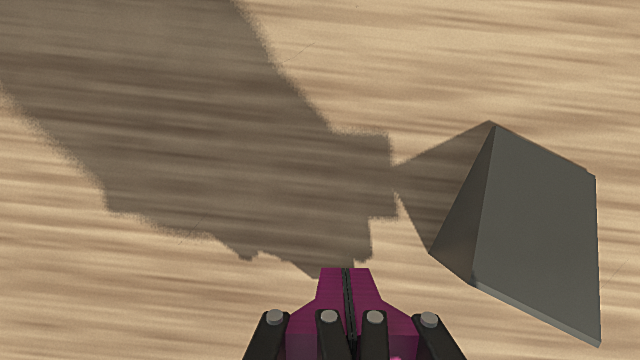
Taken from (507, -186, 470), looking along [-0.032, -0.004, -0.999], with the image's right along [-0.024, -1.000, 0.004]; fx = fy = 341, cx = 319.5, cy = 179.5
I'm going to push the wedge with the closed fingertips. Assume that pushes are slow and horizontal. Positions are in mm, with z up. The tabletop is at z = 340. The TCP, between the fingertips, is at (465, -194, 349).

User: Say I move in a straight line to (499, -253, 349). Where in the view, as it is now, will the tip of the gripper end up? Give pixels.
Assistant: (506, 186)

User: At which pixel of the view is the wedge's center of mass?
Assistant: (517, 238)

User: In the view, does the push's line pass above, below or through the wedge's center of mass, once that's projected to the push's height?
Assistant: Above it

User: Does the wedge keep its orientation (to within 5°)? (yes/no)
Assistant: no
